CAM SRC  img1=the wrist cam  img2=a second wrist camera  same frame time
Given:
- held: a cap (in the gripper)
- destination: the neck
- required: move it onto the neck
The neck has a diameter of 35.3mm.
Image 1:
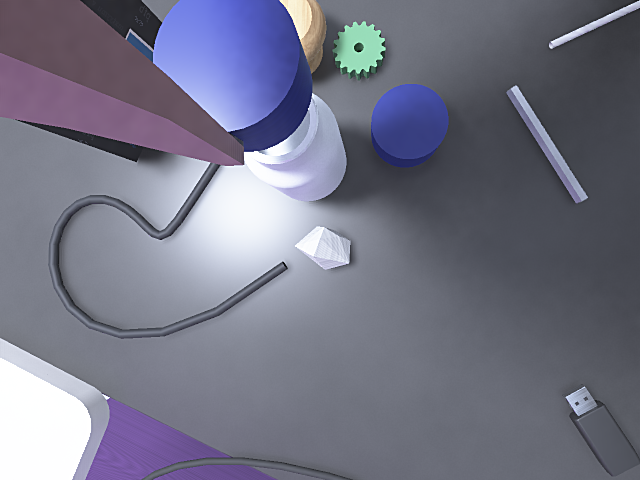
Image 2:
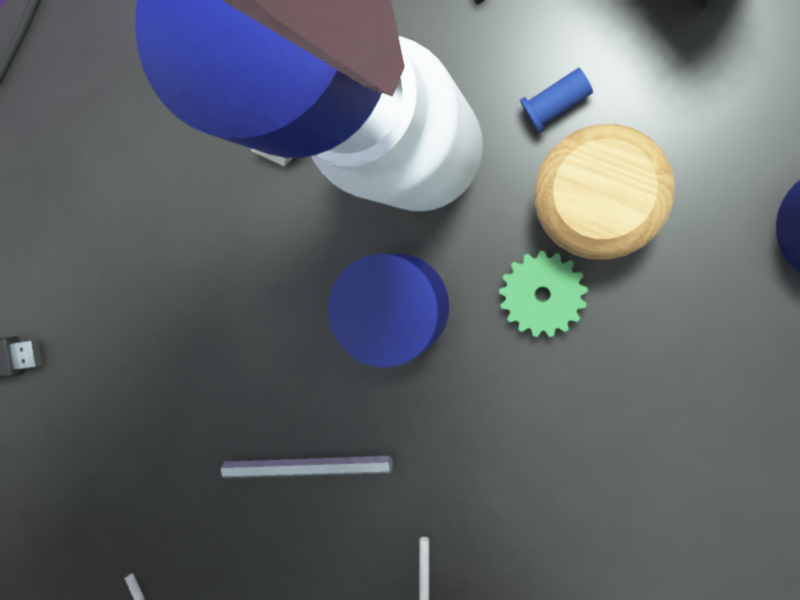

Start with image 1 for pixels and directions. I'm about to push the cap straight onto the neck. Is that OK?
Yes. It's lined up and straight, so slide it straight on.
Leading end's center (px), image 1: (250, 89)
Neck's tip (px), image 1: (274, 120)
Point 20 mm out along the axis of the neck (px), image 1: (261, 102)
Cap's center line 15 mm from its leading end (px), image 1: (235, 69)
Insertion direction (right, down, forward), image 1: [0.13, 0.01, 0.99]
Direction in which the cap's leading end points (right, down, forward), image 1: [0.13, 0.01, 0.99]
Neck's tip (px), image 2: (347, 95)
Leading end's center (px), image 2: (296, 57)
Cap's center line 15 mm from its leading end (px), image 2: (262, 33)
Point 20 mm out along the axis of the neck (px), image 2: (317, 73)
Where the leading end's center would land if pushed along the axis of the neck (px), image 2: (347, 95)
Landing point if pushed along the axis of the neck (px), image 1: (274, 120)
